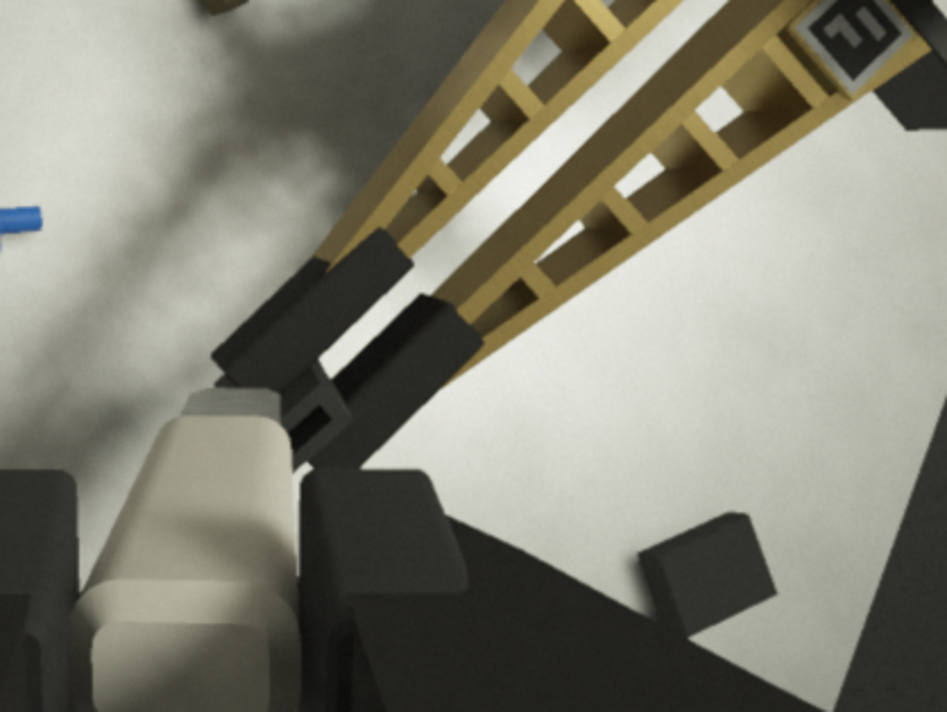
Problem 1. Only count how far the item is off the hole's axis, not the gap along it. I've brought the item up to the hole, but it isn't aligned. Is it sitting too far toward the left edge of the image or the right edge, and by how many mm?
The left edge, 5.6 mm

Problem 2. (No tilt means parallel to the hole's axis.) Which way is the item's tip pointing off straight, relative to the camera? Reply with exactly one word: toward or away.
away

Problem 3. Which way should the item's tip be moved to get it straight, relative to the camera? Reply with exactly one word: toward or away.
toward

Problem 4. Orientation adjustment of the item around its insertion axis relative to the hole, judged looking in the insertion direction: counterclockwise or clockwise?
counterclockwise

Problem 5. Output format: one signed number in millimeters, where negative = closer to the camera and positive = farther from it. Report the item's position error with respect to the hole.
-12.2

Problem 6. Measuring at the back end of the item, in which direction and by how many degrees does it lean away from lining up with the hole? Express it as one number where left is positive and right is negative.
+4°
